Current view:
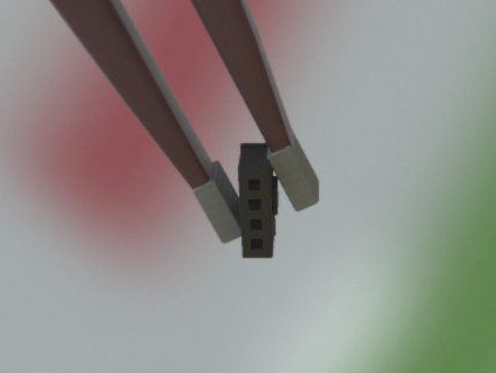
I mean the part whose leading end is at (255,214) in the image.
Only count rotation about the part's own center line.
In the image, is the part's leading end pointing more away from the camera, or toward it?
toward
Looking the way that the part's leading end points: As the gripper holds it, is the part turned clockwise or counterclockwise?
counterclockwise
